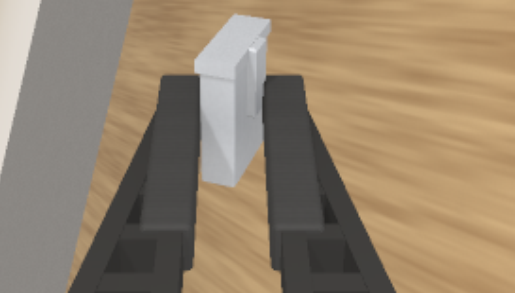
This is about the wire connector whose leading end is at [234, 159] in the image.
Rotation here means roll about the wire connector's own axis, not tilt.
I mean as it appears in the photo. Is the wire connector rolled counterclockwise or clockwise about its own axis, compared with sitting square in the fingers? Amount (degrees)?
Clockwise, 20 degrees

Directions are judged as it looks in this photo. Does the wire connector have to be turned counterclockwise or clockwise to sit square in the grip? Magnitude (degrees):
Counterclockwise, 20 degrees
